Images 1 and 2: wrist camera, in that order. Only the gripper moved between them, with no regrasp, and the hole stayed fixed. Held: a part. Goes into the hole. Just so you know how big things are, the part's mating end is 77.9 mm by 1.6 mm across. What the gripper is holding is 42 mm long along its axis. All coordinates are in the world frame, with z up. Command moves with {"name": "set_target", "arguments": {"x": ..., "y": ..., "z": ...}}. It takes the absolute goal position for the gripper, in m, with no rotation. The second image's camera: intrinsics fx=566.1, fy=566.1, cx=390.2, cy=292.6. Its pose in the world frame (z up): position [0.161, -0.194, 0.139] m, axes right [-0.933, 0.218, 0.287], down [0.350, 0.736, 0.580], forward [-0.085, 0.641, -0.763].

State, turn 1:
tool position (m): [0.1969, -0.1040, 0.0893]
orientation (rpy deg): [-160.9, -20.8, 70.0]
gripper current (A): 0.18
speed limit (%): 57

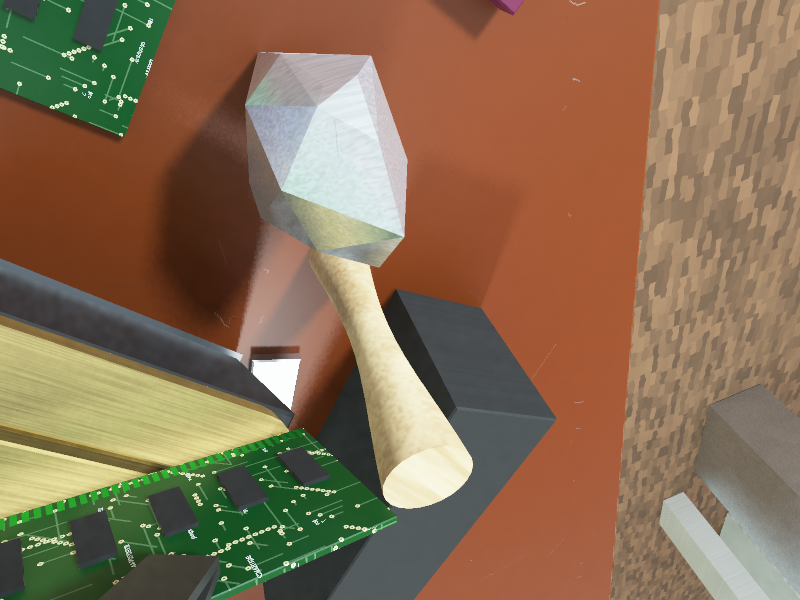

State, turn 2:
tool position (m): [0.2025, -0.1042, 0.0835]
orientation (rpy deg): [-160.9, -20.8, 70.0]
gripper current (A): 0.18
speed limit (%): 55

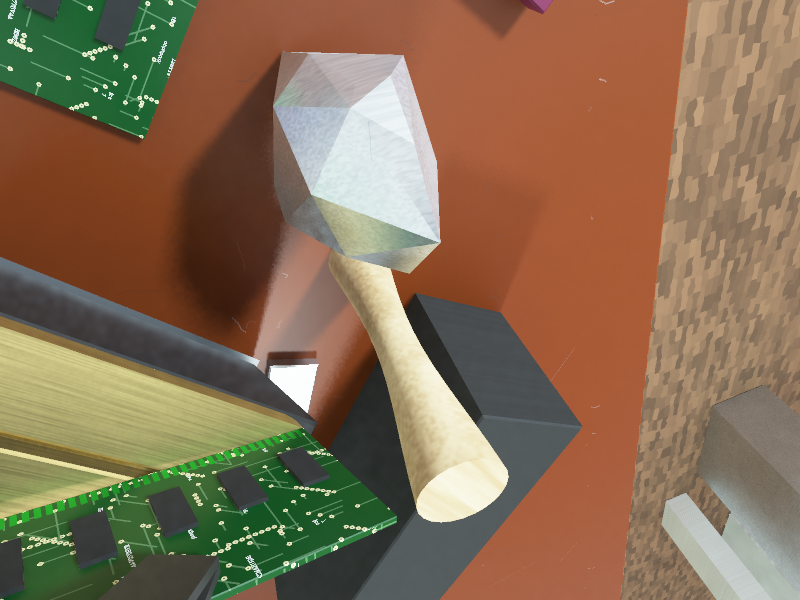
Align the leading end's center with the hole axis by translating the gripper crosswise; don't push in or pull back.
{"name": "set_target", "arguments": {"x": 0.2068, "y": -0.1117, "z": 0.0831}}
